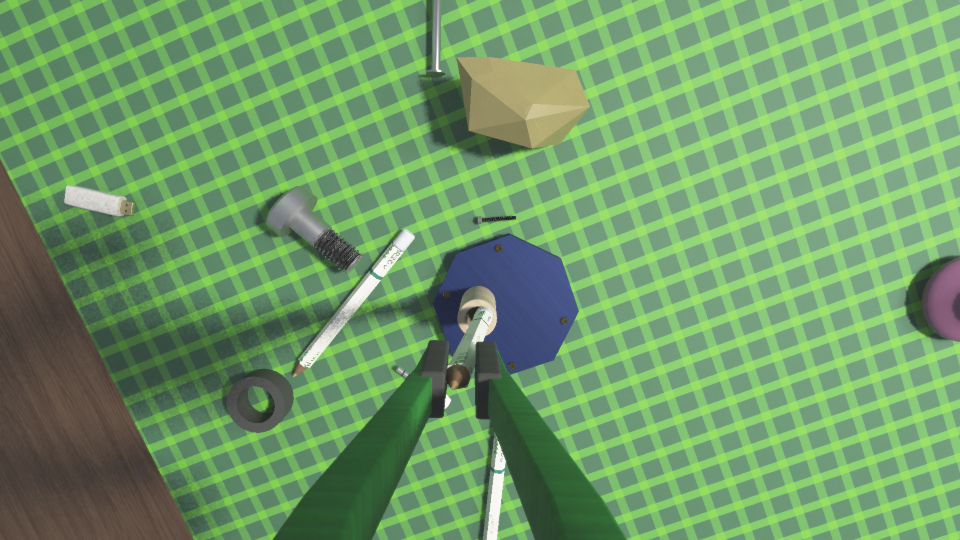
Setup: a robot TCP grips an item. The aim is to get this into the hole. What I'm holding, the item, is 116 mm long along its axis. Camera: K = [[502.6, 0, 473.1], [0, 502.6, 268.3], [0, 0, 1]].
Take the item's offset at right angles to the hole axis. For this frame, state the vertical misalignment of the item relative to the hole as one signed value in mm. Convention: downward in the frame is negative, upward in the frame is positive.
+2.5 mm

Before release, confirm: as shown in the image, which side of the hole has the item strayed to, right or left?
Right

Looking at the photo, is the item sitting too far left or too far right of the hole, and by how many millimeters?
Too far right, 3.6 mm

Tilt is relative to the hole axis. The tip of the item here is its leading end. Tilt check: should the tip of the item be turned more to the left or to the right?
left

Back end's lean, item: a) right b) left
b

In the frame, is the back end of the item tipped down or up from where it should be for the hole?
up
